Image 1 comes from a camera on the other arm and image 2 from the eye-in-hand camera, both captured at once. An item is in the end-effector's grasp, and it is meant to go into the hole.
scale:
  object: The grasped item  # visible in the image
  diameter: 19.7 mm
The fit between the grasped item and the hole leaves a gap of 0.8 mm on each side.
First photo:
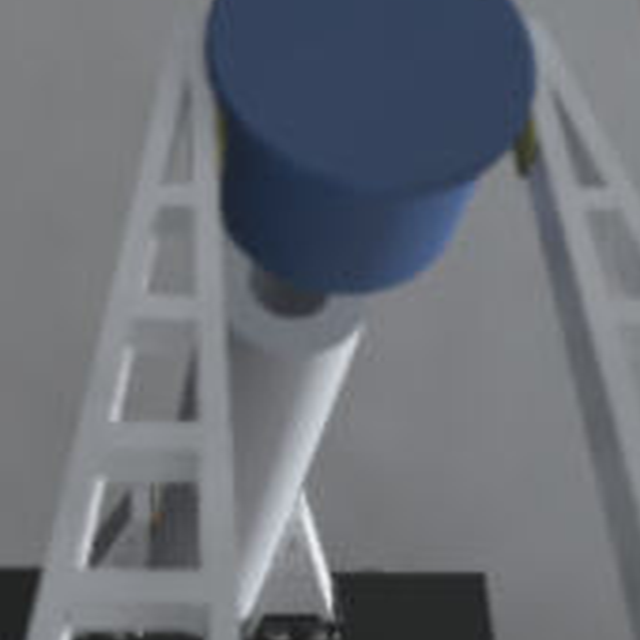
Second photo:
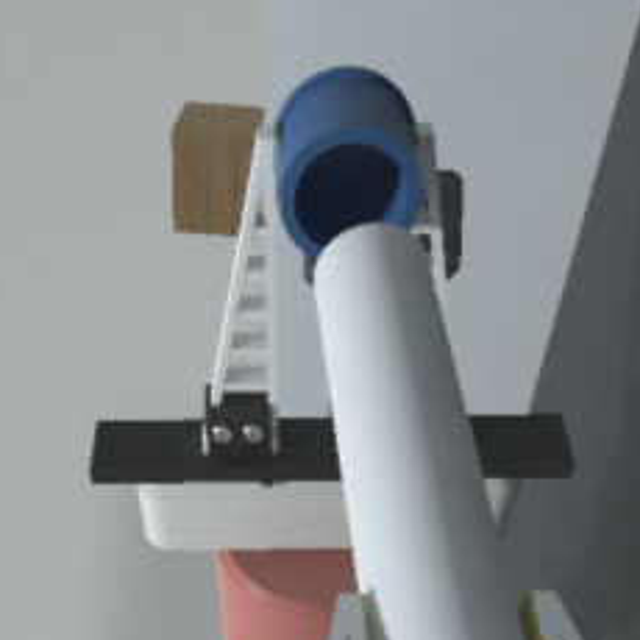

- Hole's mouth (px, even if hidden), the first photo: (333, 176)
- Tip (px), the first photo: (289, 281)
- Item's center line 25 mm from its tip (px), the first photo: (259, 381)
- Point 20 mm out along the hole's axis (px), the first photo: (310, 258)
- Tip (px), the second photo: (370, 274)
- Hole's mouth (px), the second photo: (350, 200)
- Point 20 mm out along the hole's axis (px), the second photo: (357, 255)
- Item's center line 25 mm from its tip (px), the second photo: (391, 376)
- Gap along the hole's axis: 25.0 mm
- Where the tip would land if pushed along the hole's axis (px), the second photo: (361, 204)
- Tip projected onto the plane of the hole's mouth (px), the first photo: (314, 183)

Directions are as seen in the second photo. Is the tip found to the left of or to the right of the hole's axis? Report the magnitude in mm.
1.9 mm right

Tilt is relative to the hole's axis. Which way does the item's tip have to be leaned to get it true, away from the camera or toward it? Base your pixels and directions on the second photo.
Away

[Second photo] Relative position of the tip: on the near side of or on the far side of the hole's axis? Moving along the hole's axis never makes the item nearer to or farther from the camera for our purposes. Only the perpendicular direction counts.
Far side

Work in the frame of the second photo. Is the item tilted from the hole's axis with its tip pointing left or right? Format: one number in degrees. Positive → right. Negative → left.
-2

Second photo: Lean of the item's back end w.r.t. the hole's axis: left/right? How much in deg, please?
2 degrees right

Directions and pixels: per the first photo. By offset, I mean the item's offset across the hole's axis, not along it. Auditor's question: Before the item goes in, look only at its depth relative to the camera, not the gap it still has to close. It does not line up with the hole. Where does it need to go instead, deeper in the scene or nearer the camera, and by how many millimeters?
Deeper in the scene, 1.4 mm

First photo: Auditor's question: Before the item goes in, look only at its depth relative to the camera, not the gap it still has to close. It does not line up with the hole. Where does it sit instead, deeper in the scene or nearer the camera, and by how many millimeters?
Nearer the camera, 1.4 mm
